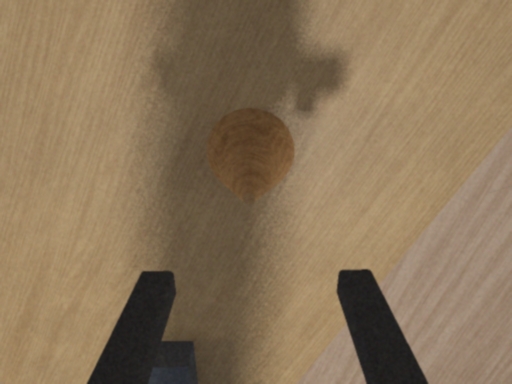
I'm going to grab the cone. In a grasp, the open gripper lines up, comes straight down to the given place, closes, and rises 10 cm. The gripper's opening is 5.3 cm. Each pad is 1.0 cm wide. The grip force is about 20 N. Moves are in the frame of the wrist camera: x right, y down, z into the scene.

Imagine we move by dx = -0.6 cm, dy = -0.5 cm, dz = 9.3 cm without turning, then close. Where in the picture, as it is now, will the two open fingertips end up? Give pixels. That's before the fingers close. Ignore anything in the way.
[203, 232] and [290, 231]

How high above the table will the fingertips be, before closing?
5.8 cm

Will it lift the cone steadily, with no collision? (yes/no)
no

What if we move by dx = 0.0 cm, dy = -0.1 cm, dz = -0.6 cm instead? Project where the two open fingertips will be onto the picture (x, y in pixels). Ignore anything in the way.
[171, 283] and [342, 282]

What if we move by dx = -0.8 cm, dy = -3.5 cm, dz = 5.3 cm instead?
[184, 181] and [294, 180]

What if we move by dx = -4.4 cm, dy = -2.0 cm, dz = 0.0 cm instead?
[41, 220] and [202, 219]

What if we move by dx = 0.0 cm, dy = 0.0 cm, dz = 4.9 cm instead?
[200, 254] and [312, 253]

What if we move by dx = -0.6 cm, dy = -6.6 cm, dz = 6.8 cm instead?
[193, 122] and [294, 121]

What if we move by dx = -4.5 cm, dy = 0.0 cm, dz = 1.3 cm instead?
[60, 272] and [205, 271]
